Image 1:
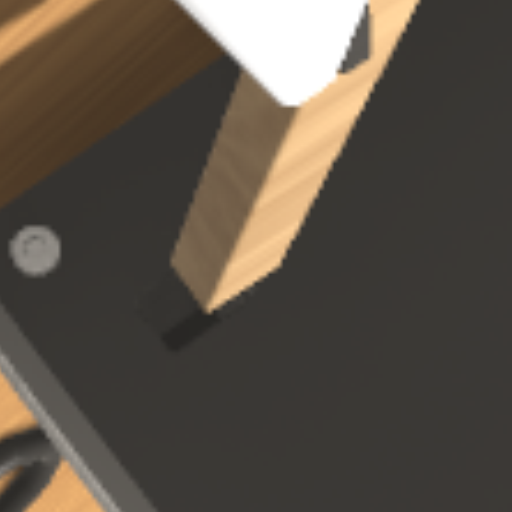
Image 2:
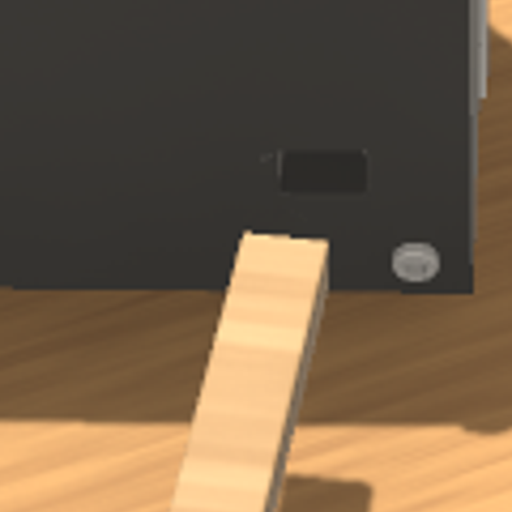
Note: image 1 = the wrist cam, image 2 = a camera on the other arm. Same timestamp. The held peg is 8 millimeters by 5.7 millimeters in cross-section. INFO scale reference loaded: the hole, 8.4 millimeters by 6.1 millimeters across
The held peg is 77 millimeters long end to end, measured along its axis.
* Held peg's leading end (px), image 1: (224, 263)
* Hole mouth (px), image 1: (189, 300)
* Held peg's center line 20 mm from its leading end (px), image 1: (259, 186)
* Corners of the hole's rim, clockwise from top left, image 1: (132, 301), (206, 248), (246, 300), (172, 353)
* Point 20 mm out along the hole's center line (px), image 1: (186, 232)
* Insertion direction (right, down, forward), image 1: [-0.08, 0.39, 0.92]
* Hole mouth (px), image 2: (322, 174)
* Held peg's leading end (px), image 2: (286, 257)
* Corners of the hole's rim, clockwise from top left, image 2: (276, 152), (365, 153), (367, 196), (279, 195)
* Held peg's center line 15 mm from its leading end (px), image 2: (255, 379)
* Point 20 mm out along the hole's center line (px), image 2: (309, 342)
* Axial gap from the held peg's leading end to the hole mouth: 11.8 mm
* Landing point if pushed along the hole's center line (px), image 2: (295, 160)
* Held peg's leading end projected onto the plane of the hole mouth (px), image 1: (224, 302)

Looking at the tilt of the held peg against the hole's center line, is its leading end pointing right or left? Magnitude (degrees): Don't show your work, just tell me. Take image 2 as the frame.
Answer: 6.8 deg right

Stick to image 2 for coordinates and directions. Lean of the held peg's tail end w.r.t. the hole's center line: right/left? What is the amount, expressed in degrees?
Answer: 6.8 deg left

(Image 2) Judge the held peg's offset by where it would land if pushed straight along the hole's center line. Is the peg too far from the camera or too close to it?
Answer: Too close to the camera, by 1.8 mm.

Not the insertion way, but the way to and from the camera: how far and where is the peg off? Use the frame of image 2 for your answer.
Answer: 1.8 mm too close to the camera

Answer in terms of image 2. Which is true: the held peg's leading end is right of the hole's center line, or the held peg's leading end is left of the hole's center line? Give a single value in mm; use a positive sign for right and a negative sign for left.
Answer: -2.7

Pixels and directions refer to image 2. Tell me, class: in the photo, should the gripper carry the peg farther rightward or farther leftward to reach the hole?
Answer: It should carry it farther rightward.

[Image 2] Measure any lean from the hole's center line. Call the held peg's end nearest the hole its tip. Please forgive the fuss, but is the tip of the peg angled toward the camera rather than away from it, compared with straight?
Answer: No

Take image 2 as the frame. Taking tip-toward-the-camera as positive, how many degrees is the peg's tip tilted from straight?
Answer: -3.8 degrees

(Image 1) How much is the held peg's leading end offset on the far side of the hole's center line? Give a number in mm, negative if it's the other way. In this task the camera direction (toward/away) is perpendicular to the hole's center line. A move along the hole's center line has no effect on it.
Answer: -0.2
